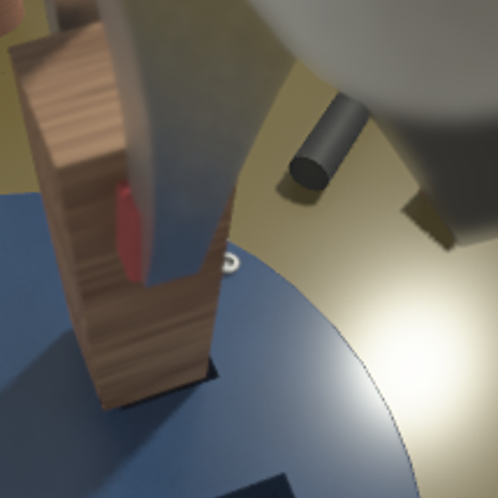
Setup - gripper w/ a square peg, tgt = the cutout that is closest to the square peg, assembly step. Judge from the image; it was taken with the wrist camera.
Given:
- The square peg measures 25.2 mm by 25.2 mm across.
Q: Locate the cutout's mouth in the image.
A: [149, 348]
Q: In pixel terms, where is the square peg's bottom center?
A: [136, 347]
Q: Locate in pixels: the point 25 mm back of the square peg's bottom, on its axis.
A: [133, 296]
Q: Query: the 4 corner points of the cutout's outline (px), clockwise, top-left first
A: [81, 320], [180, 289], [220, 377], [116, 412]
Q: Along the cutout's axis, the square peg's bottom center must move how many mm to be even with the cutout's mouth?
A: 2.5 mm
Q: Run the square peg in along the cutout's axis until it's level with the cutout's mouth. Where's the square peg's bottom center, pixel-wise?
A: [137, 352]
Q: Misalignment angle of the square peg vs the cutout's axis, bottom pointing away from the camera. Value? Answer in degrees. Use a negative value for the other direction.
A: 1
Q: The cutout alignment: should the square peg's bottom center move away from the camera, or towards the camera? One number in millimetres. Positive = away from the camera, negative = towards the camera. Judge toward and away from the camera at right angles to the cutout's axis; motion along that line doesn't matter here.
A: 0.9
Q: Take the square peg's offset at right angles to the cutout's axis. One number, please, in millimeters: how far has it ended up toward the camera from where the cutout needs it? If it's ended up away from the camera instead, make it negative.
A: +0.9 mm
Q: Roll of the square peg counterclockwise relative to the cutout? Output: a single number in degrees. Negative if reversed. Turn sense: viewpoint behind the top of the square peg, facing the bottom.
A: 0
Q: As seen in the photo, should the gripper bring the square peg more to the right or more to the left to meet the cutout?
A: It should bring it more to the right.
